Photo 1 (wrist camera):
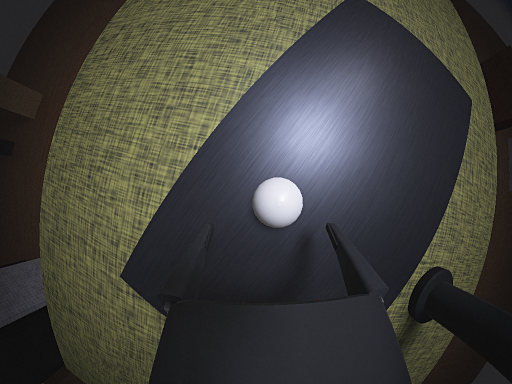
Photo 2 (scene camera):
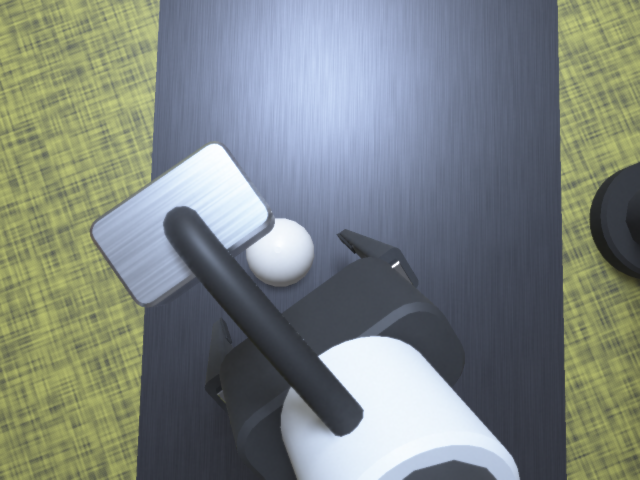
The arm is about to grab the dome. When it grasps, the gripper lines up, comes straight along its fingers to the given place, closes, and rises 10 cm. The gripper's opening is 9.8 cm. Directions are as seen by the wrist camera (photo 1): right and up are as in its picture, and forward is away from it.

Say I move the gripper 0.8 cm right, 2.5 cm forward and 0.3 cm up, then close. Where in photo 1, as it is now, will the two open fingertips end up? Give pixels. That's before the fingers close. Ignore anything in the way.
(226, 219) and (324, 218)

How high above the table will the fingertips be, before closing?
1.3 cm

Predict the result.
It slips out of the fingers as they lift.

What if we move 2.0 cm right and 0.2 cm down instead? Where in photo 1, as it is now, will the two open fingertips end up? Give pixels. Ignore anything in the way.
(237, 228) and (346, 226)

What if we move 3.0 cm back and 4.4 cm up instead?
(204, 170) and (340, 171)
